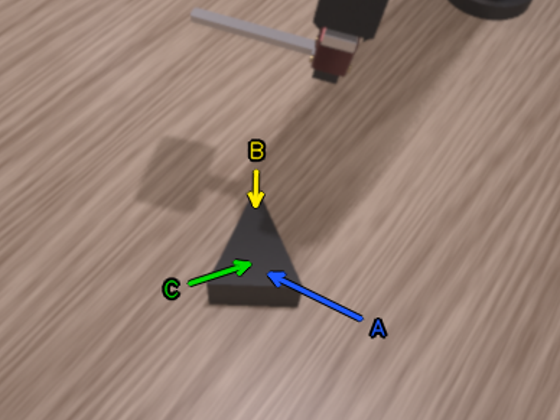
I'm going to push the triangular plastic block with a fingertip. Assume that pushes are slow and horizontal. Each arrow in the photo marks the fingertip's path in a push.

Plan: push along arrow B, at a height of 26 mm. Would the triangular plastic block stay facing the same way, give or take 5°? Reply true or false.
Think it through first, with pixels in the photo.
The push goes from [256, 171] to [255, 205].
In the photo, it goes mostly down.
The center of mass is at [254, 261]. Projected to the push's height, it's at [254, 255].
The push's line passes through the center of mass.
Pushing down, through the center of mass, slides it with almost no turn.
Answer: true
